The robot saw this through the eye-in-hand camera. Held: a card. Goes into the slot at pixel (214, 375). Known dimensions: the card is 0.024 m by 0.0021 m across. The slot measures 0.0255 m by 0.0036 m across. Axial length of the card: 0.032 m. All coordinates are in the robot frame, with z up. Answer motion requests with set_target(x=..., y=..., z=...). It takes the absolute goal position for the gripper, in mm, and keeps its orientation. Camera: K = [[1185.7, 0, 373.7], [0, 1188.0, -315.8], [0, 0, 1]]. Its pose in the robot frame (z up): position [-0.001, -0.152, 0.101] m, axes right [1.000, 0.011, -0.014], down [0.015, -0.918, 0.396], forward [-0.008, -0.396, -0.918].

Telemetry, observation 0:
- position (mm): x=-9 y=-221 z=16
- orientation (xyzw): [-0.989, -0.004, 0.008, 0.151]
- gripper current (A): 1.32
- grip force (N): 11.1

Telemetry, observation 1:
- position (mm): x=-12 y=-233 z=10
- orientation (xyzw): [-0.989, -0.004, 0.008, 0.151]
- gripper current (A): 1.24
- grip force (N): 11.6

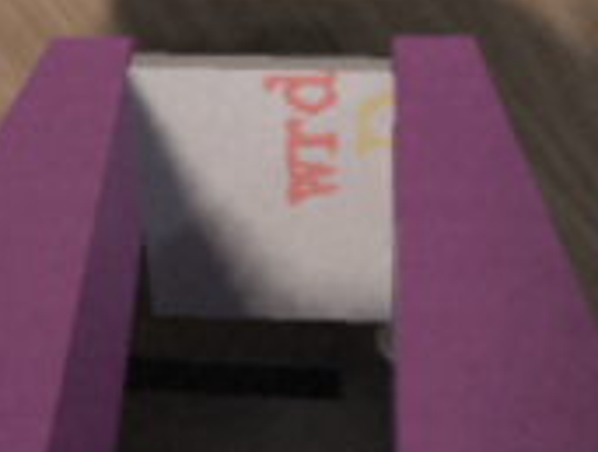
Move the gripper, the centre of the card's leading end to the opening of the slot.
set_target(x=-18, y=-238, z=14)
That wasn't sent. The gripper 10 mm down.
set_target(x=-12, y=-233, z=0)
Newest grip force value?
11.6 N
